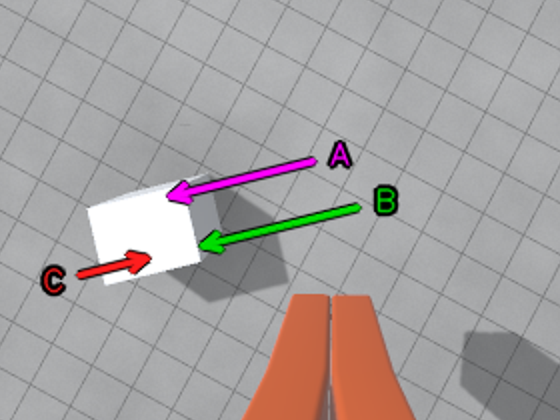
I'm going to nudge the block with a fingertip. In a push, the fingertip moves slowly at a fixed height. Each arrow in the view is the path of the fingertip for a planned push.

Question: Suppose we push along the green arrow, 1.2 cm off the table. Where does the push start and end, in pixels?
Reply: From (357, 207) to (203, 245)

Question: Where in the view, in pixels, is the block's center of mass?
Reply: (161, 224)

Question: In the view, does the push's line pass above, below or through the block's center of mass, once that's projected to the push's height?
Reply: Below it

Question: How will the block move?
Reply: It slides, and turns clockwise by about 25° (seen from above).
